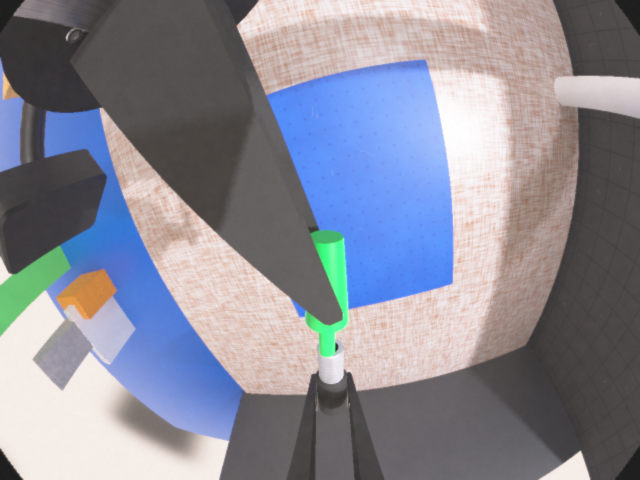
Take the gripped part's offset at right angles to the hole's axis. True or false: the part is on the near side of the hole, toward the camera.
True
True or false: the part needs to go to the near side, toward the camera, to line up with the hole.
False
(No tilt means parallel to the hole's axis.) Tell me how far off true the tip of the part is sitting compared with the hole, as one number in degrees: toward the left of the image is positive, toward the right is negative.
2°
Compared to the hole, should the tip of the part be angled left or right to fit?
Right.
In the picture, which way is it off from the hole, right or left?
left
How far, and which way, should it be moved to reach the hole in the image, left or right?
1.1 mm right
